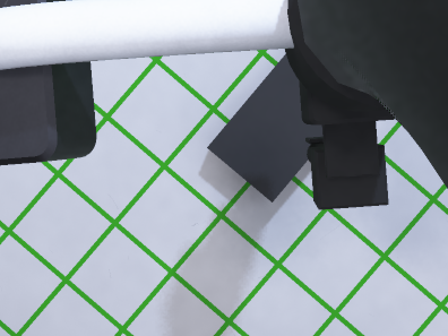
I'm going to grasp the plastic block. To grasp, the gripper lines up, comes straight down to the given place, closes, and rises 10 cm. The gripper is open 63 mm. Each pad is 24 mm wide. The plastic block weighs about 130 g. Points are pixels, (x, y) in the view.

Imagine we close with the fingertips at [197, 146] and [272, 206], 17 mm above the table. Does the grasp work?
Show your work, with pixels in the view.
Way in: clear.
The fingers overlap it by 13 mm from their tips.
Width at the pads: 54 mm
Once gripped, the pads press on it head-on.
Weight: about 130 g
Center of mass: [282, 123], 41 mm horizontally from the middle of where it's gripped
The pads can hold that.
Answer: Yes
